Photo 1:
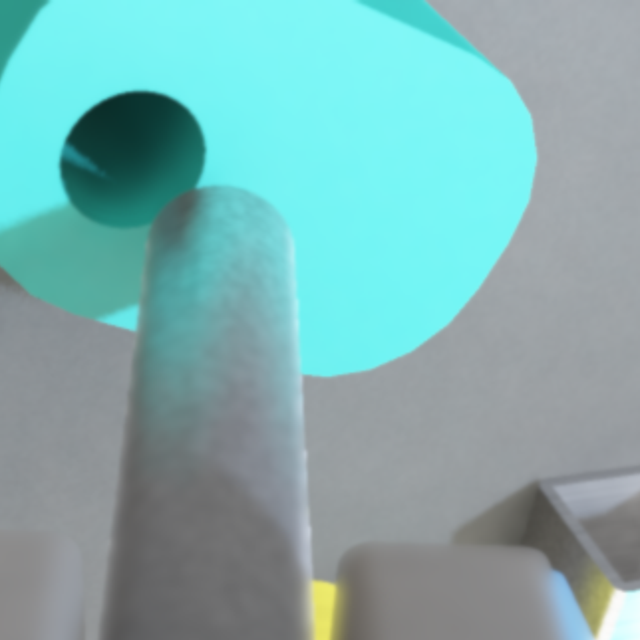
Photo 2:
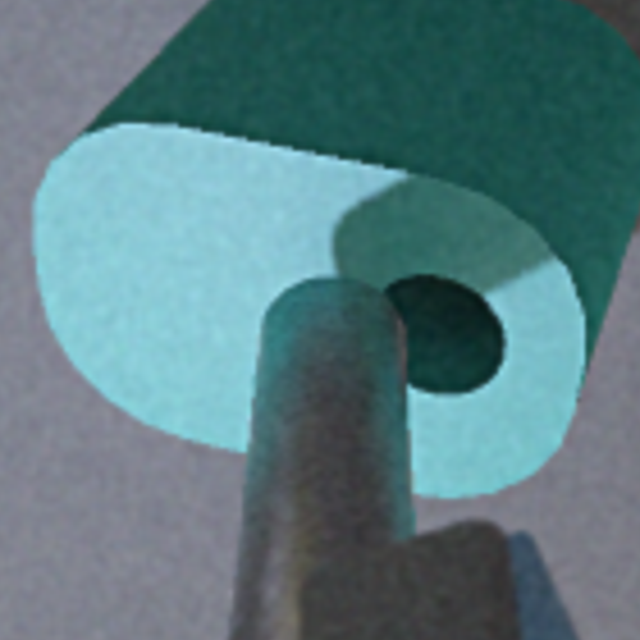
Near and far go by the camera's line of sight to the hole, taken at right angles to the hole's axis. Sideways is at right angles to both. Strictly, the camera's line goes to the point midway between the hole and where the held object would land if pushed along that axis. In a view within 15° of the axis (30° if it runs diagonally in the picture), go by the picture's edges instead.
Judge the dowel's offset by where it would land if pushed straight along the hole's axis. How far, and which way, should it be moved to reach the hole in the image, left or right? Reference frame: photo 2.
6 mm right

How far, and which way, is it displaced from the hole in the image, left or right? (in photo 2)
6 mm left

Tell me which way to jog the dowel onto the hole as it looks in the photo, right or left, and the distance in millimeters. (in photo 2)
Right, 6 millimeters

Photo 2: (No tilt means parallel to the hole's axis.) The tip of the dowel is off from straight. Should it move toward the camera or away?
toward

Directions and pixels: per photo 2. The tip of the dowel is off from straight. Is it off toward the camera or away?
away

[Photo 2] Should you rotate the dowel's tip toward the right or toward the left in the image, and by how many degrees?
Toward the right, 14°

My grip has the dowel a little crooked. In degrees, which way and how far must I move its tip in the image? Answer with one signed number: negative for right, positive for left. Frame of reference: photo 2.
-14°
